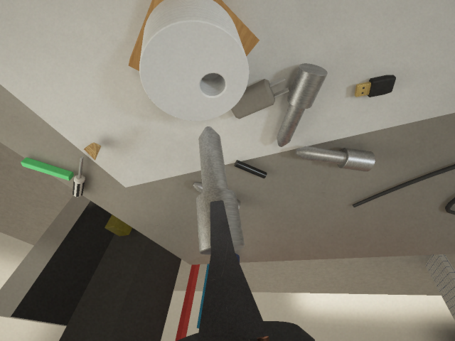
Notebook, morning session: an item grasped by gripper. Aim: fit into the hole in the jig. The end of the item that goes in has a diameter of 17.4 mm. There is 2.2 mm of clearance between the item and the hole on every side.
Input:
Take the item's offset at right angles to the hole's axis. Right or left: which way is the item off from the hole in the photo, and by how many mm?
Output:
Left, 9 mm
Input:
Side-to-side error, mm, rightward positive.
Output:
-9 mm
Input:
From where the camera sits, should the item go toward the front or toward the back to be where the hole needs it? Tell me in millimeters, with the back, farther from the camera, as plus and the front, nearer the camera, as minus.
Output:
-15 mm
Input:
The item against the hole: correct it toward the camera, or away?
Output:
toward the camera
